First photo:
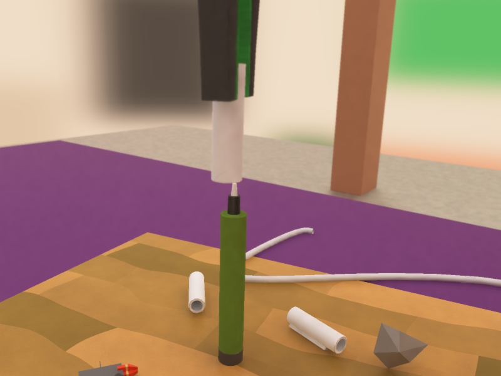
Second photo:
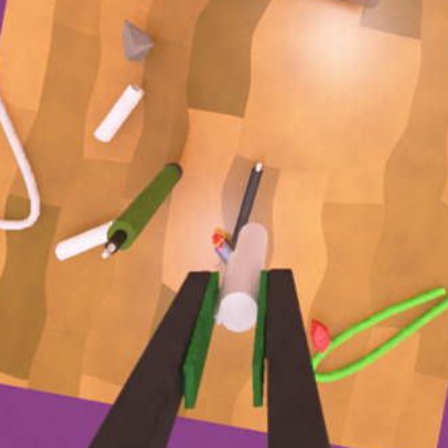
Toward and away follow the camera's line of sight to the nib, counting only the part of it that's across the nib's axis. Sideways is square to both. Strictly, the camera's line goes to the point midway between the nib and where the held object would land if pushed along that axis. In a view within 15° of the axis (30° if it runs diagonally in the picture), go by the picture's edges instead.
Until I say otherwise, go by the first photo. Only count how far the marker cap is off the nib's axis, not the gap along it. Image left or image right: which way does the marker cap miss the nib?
Image left

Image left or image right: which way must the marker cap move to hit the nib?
Image right

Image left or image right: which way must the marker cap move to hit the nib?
Image right

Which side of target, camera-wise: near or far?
Near.
